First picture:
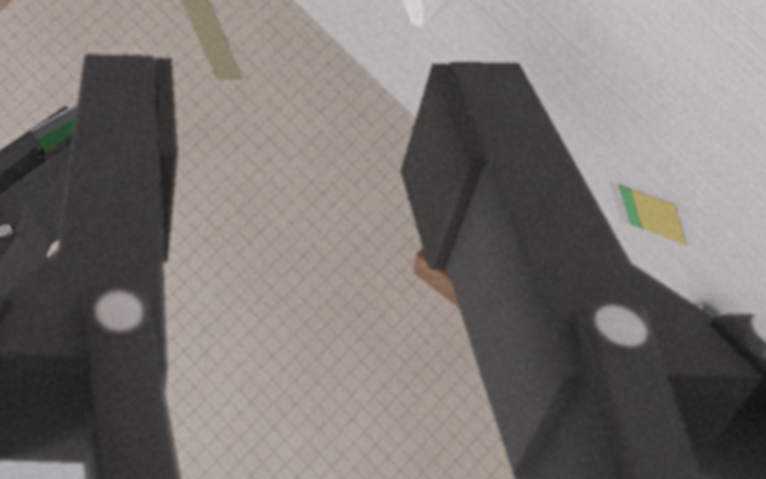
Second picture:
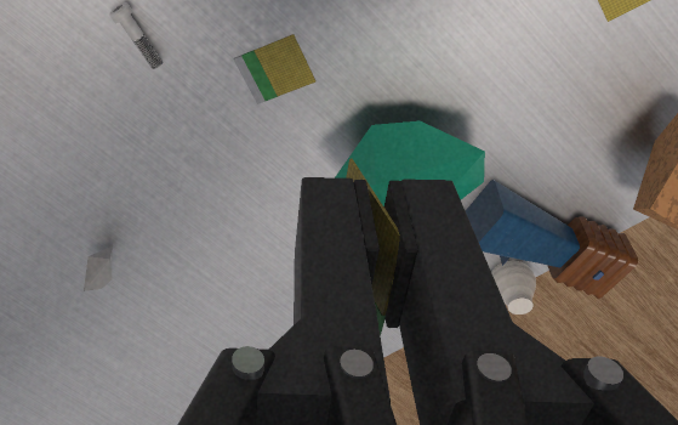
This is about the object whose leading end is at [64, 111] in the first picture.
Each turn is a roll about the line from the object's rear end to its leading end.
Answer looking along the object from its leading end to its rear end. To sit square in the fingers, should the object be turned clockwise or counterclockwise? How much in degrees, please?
Counterclockwise, 14.8 deg
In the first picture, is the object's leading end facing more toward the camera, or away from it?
Toward
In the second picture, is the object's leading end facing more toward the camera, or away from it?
Away
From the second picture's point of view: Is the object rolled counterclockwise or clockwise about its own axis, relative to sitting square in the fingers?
Counterclockwise
